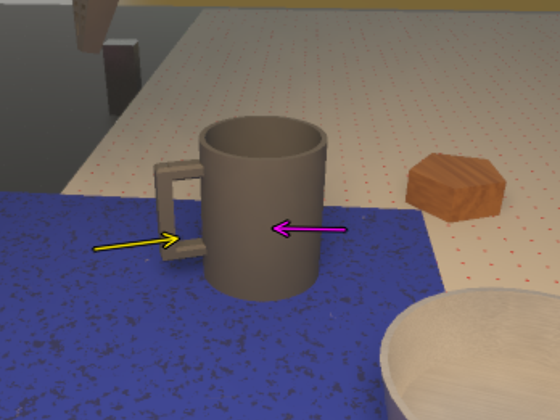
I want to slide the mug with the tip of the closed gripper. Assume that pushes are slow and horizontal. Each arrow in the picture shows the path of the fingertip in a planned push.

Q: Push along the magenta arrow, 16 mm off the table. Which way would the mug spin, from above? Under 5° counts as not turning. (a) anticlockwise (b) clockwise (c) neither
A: a
